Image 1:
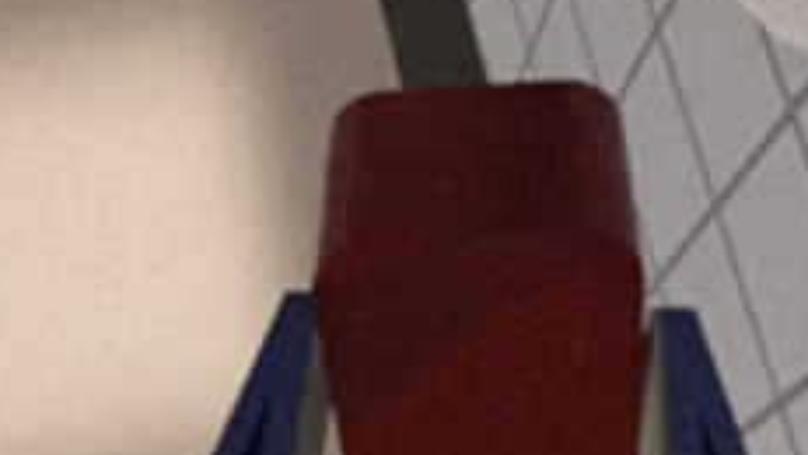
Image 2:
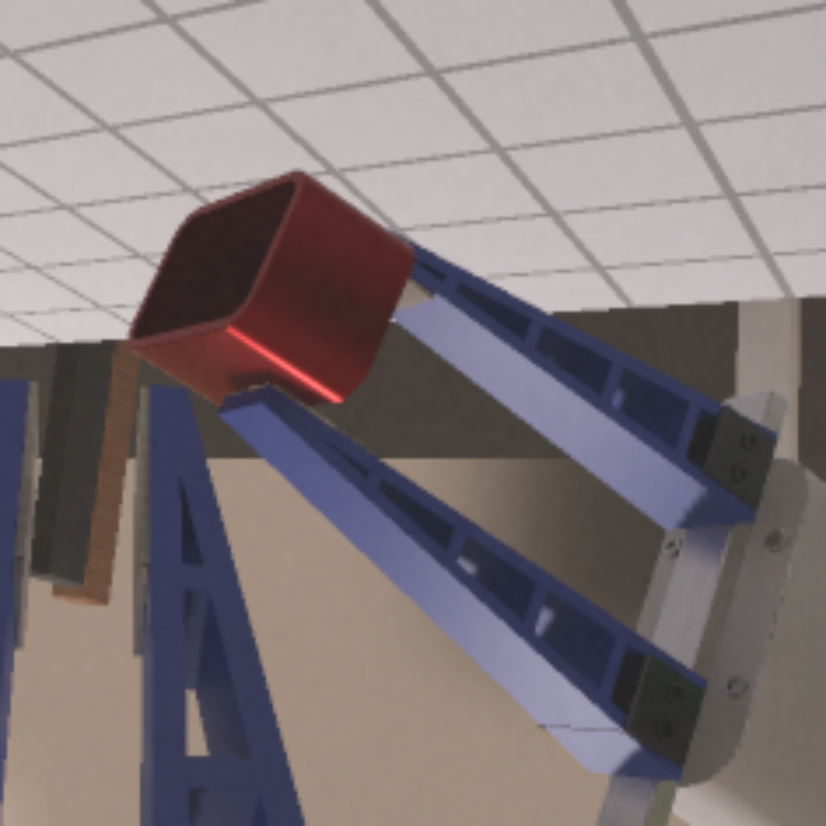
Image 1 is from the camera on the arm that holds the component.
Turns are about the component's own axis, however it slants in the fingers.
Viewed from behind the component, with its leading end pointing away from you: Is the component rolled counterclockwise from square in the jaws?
Yes
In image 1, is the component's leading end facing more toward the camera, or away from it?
Away
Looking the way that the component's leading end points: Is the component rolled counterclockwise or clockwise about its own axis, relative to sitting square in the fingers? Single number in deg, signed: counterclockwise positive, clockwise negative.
+5
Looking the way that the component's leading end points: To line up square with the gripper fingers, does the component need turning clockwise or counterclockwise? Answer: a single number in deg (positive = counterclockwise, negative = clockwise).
-5
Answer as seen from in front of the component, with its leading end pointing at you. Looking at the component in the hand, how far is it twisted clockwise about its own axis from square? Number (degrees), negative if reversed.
+5
